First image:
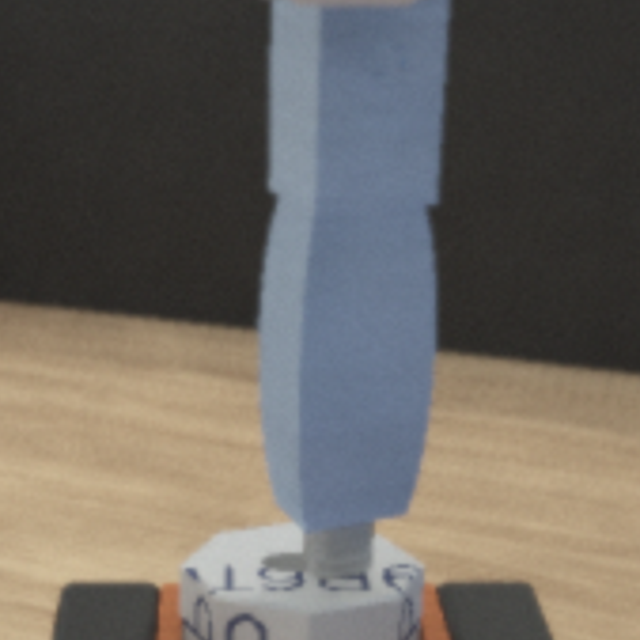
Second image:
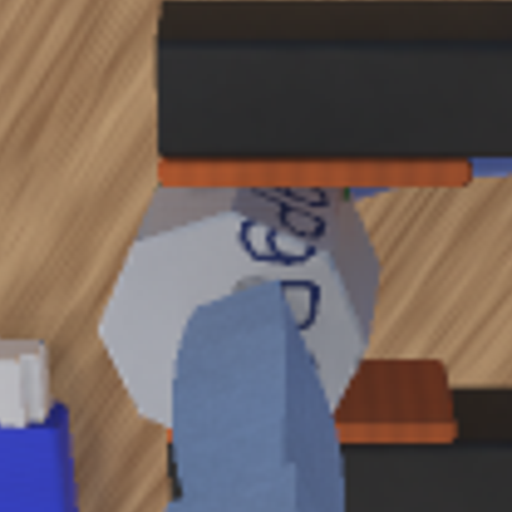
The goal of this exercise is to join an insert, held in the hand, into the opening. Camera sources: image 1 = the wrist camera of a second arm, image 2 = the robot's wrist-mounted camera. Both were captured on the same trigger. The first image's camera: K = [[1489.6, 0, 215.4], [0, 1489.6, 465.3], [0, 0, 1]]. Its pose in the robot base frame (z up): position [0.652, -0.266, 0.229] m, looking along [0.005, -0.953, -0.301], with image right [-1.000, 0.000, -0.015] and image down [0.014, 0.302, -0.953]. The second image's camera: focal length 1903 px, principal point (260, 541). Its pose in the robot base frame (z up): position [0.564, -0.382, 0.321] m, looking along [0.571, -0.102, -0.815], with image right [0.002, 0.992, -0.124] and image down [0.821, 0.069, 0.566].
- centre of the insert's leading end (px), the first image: (337, 567)
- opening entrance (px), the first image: (300, 562)
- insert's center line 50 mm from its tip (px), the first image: (357, 33)
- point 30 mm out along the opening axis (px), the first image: (305, 258)
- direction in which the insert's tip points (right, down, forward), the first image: [0.00, 0.91, 0.42]
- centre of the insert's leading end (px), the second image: (260, 310)
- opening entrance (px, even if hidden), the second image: (233, 341)
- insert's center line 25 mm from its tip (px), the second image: (259, 461)
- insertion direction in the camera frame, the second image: [0.12, -0.55, 0.82]
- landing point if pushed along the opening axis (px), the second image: (260, 307)
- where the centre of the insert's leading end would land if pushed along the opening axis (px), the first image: (337, 571)
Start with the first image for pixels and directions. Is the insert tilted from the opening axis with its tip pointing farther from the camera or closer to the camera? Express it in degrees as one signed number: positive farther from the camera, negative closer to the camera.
7
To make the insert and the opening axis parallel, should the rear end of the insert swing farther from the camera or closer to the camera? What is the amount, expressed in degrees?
farther, 7°
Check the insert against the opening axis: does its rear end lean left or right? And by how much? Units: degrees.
0°
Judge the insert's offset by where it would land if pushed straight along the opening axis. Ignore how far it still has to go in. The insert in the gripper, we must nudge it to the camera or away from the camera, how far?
Away from the camera, 2.2 mm.
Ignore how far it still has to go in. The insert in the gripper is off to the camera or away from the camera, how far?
To the camera, 2.2 mm.
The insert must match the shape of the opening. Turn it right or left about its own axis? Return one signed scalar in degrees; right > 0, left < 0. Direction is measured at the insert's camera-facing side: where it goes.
-21
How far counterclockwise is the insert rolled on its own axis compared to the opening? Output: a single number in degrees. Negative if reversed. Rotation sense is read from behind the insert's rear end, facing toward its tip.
21
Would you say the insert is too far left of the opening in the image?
No
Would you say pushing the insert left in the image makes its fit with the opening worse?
No
